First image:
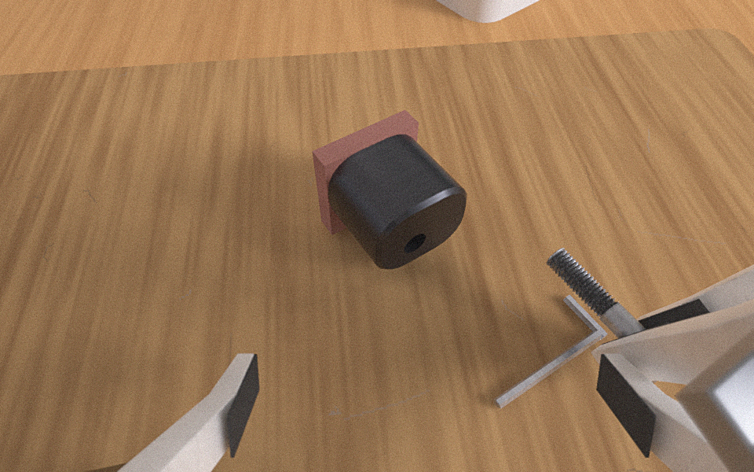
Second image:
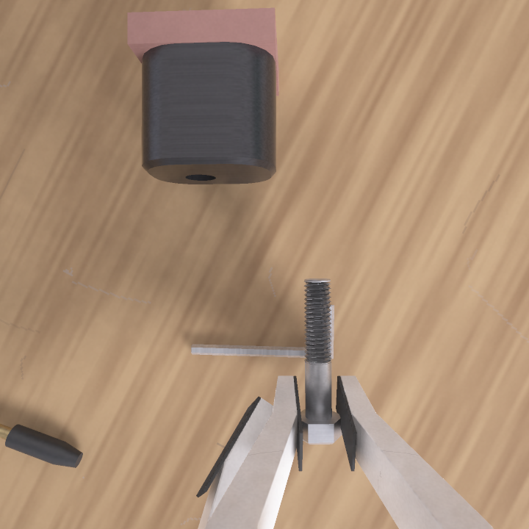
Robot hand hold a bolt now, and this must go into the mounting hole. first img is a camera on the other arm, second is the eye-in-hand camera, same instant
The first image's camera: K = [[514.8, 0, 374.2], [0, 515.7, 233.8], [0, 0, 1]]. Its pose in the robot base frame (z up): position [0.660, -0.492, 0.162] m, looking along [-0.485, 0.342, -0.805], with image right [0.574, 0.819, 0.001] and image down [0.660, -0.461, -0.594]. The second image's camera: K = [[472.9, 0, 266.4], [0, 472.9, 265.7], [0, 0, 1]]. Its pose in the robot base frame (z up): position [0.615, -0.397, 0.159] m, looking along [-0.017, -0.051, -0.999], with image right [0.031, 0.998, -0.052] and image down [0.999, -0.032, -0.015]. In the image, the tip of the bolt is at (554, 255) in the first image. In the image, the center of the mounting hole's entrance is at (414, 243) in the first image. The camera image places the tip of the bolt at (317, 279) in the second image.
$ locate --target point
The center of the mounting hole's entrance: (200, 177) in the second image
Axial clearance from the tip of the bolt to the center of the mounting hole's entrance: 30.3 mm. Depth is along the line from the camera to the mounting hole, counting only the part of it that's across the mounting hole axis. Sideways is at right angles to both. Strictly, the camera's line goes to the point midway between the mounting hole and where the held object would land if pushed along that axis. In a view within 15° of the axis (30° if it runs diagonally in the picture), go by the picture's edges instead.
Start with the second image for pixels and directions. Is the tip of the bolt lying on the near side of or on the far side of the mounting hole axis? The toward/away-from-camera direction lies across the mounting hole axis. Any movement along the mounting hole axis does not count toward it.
near side

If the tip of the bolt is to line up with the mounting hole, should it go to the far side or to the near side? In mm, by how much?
4.7 mm to the far side

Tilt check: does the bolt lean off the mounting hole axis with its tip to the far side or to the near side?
near side

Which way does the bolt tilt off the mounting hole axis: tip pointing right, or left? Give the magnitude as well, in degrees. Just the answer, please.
1° left
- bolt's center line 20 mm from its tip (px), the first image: (600, 301)
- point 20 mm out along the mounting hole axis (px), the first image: (451, 286)
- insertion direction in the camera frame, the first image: [-0.55, -0.67, 0.50]
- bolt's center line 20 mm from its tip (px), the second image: (317, 347)
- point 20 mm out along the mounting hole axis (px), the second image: (200, 244)
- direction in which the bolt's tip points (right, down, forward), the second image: [-0.01, -1.00, -0.04]
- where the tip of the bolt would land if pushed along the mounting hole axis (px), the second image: (316, 174)
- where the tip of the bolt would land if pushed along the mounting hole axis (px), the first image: (493, 196)
